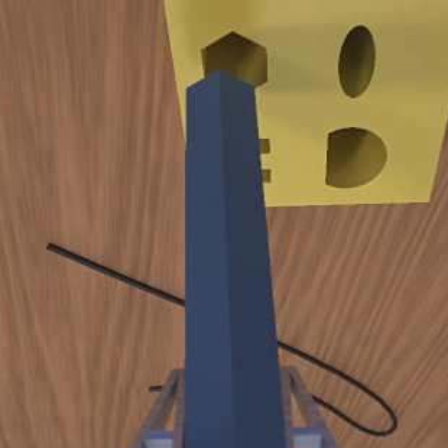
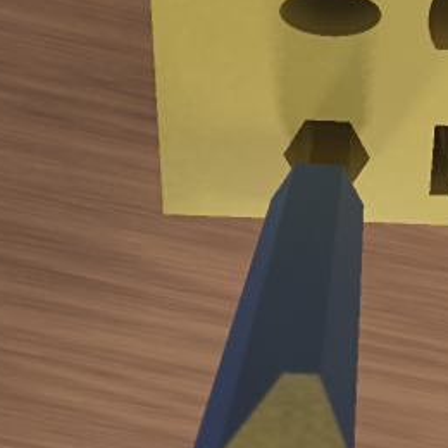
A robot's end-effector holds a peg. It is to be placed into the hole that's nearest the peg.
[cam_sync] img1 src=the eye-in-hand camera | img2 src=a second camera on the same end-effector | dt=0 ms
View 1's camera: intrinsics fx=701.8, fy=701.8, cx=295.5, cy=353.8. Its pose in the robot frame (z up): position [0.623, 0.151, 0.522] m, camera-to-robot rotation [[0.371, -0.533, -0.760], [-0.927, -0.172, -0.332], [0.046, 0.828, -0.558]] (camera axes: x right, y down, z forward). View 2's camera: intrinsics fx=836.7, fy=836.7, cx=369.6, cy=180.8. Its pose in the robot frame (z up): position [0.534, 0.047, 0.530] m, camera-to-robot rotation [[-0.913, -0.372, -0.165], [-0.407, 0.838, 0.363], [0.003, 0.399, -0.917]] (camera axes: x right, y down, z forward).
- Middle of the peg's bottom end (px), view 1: (221, 104)
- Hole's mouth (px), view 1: (235, 66)
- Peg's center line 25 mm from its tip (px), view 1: (224, 169)
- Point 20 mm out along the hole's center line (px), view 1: (234, 112)
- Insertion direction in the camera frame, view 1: [-0.05, -0.83, 0.56]
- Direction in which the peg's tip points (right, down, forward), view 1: [-0.09, -0.82, 0.57]
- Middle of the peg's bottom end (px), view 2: (317, 202)
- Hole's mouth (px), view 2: (326, 156)
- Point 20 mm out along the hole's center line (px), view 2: (322, 191)
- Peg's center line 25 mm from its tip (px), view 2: (308, 254)
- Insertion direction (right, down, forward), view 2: [0.00, -0.40, 0.92]
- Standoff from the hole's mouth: 17.9 mm
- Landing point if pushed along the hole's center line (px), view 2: (321, 169)
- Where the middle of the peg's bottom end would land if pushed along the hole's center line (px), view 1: (222, 62)
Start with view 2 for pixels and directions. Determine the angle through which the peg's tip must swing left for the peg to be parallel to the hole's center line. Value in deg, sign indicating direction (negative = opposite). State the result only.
1
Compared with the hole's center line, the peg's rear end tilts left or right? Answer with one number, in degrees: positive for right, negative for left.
-1
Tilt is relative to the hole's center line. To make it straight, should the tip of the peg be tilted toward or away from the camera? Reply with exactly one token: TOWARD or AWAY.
TOWARD
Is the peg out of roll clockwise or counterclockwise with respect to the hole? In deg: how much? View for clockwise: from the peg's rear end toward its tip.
1° clockwise
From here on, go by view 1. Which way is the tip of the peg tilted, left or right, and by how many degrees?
Left, 2 degrees
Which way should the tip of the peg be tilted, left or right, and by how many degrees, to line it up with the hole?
Right, 2 degrees
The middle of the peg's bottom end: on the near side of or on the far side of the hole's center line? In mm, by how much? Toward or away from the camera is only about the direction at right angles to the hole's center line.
0.8 mm to the near side
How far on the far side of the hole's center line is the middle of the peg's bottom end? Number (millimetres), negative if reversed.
-0.8
